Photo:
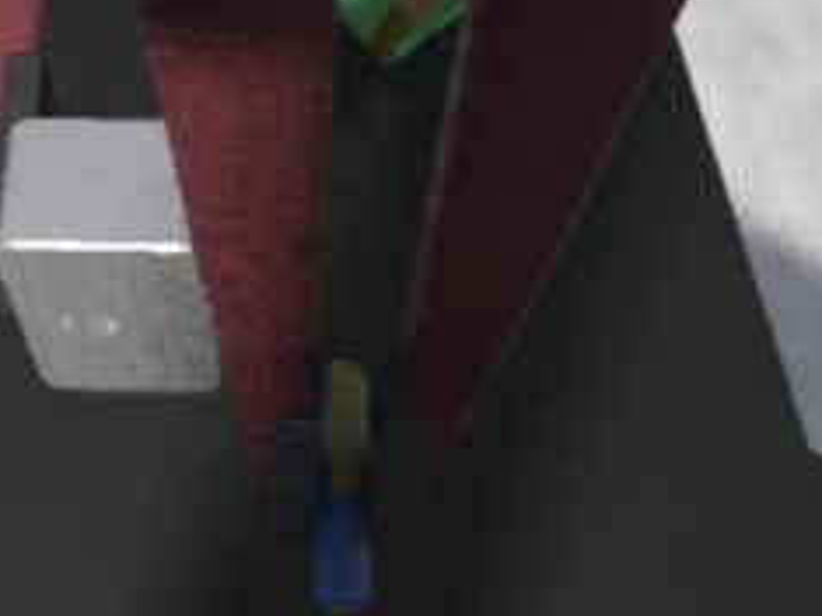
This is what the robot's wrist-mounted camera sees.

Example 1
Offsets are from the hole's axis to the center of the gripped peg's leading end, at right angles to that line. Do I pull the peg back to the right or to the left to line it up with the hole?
left
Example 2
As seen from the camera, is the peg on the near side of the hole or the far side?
far
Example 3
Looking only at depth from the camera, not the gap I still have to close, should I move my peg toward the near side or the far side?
Toward the near side.
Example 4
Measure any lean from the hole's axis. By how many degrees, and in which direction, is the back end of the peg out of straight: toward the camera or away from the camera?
4.7°, toward the camera
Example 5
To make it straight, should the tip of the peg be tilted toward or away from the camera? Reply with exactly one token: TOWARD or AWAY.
TOWARD
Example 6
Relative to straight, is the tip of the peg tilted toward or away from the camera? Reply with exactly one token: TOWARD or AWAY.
AWAY
